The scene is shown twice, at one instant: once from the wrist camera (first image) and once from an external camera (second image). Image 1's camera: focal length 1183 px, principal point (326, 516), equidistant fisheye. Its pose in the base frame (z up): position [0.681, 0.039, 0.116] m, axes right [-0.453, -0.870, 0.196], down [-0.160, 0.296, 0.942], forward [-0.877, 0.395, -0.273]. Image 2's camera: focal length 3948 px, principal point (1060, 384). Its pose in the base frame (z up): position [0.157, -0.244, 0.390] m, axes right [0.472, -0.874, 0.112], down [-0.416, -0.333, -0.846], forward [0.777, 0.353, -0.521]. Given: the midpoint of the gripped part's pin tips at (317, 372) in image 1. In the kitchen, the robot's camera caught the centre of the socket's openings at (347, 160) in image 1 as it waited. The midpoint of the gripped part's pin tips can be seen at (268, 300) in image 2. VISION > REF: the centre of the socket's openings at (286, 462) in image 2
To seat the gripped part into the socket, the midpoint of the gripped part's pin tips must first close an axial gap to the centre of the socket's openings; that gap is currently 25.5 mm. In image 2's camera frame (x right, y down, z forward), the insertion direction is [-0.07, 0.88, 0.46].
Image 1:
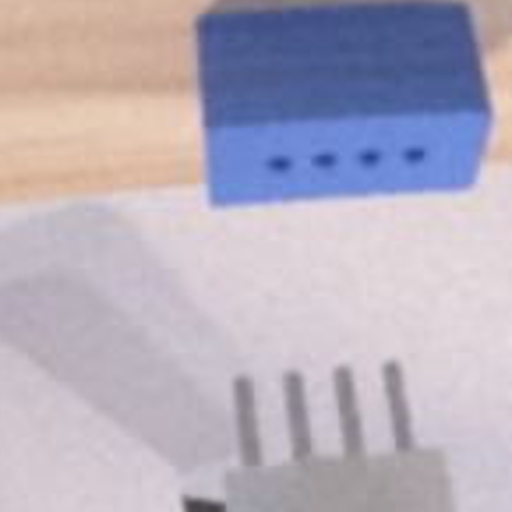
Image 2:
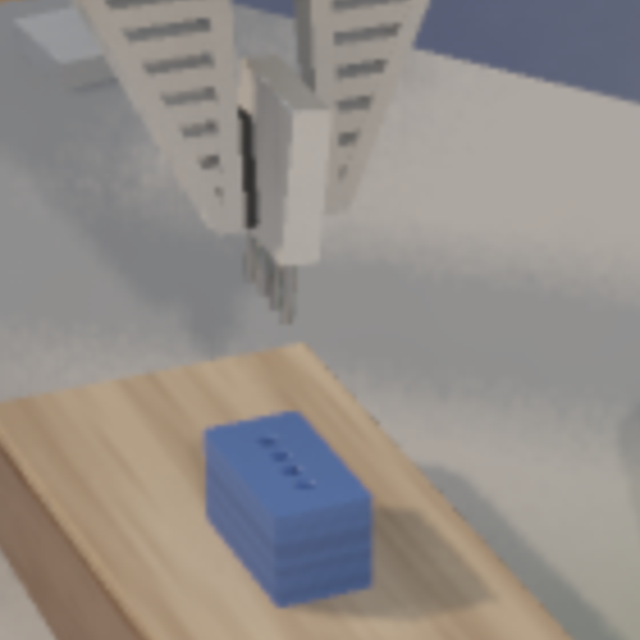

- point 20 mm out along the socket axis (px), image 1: (371, 319)
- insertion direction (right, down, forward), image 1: [-0.12, -0.95, 0.28]
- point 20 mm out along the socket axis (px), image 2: (284, 349)
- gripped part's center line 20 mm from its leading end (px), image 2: (277, 183)
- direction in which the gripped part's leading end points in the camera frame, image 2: [-0.16, 0.89, 0.43]
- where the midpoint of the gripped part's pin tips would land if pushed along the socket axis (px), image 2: (271, 444)
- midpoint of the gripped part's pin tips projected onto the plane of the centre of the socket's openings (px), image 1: (290, 164)
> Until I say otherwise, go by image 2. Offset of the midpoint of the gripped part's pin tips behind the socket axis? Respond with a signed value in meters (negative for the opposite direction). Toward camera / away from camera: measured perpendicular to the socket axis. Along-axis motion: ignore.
+0.006
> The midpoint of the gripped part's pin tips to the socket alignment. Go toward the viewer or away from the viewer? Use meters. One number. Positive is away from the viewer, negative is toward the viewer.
-0.006
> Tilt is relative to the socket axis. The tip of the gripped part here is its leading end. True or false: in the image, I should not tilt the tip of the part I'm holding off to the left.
True
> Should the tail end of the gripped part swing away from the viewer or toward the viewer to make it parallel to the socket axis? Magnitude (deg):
1° toward
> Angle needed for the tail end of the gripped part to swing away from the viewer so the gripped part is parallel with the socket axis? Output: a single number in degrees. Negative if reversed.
-1
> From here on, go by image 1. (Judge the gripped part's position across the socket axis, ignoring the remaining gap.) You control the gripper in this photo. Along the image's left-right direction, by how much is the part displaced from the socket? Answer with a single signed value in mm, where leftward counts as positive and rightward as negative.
+6 mm
